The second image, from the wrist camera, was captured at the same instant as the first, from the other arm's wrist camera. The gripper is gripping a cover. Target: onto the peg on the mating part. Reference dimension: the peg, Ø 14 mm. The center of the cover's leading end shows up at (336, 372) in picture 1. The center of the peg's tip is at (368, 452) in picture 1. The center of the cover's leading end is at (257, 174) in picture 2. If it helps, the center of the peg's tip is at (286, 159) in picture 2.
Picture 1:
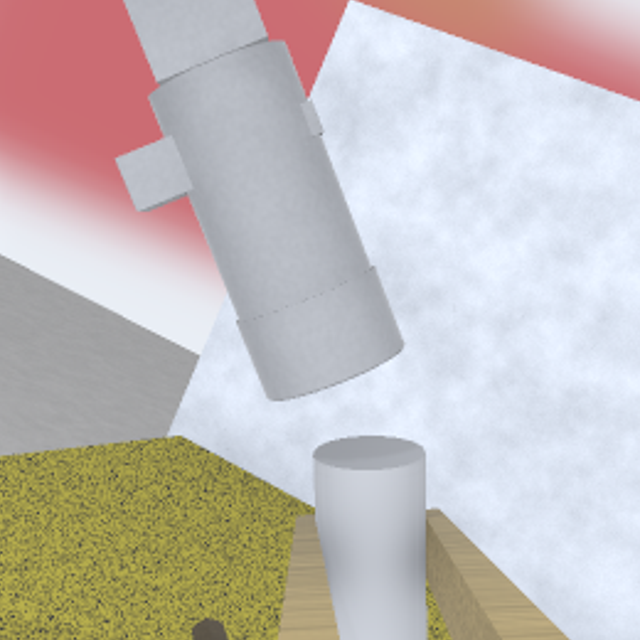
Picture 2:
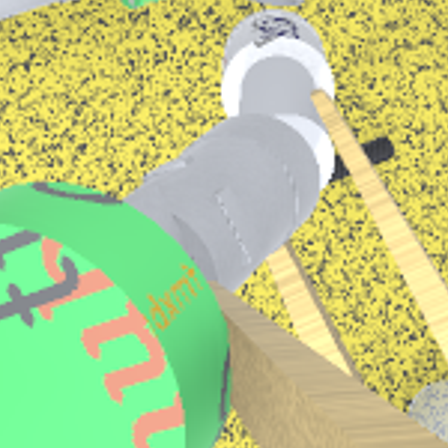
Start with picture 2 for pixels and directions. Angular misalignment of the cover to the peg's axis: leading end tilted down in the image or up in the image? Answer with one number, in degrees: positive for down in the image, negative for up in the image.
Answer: -5.1
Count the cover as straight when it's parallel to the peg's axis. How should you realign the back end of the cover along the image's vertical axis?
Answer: Tilt it up
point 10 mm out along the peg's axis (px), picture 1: (367, 374)
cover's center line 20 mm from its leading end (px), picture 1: (276, 221)
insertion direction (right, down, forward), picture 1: [0.04, 0.97, 0.25]
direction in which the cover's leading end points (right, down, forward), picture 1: [0.37, 0.92, 0.16]
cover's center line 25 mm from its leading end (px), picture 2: (191, 234)
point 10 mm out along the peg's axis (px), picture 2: (288, 176)
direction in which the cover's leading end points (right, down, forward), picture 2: [0.53, -0.29, 0.80]
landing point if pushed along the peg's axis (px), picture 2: (257, 158)
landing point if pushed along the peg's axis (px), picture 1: (338, 448)
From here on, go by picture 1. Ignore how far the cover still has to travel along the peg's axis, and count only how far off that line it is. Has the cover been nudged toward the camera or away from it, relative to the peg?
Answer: Away from it
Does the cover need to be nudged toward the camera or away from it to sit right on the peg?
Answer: Toward it
